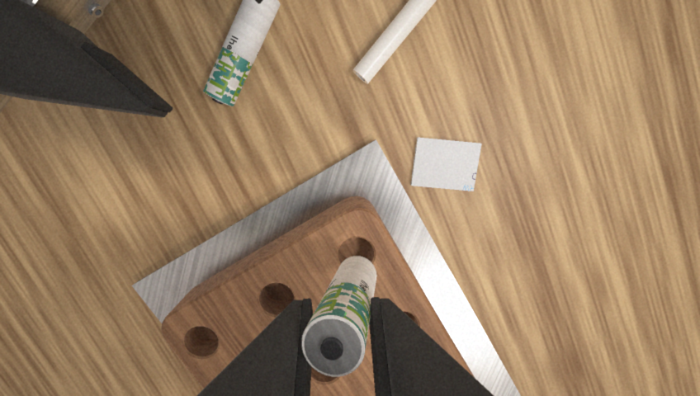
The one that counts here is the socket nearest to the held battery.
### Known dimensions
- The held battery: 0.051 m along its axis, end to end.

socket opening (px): (356, 254)
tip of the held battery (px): (357, 274)
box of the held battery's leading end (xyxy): [338, 255, 376, 293]
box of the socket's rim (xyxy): [338, 237, 374, 271]
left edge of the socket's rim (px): (338, 257)
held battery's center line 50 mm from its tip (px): (332, 347)
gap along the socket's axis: 21 mm
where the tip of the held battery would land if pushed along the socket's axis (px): (354, 253)
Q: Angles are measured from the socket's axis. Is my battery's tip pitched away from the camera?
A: Yes.
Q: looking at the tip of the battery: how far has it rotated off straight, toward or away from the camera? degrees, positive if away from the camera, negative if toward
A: +7°
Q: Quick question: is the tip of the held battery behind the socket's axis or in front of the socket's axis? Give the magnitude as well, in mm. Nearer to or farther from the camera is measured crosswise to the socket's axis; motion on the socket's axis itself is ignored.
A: 0 mm
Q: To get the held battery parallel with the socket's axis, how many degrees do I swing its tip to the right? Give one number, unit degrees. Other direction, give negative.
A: -9
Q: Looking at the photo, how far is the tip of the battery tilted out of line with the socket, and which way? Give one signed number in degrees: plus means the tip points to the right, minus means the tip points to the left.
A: 9°
